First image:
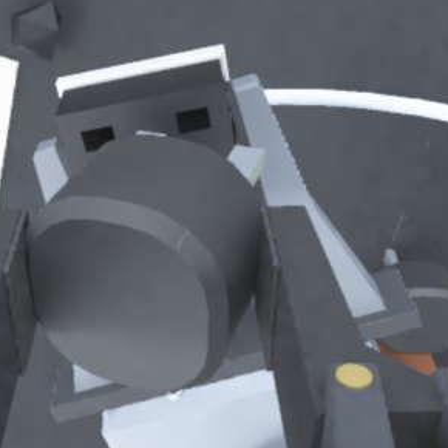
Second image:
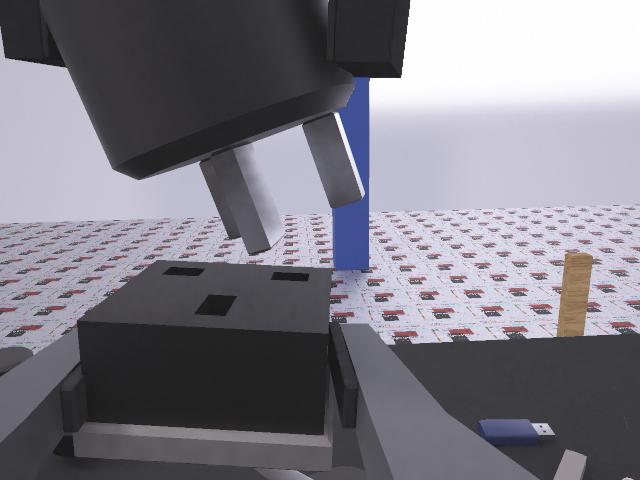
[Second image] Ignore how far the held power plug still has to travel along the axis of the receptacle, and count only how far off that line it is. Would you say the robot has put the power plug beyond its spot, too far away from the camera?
No
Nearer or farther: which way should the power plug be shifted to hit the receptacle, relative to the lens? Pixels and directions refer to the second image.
Farther
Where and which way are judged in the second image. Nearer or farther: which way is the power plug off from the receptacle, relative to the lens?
Nearer
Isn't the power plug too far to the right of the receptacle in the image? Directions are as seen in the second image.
Yes
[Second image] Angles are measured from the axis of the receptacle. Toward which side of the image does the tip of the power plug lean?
Right
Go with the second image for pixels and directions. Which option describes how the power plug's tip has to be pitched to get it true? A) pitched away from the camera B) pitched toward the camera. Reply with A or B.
A
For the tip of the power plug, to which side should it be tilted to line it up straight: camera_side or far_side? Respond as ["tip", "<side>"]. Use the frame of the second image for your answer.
["tip", "far_side"]
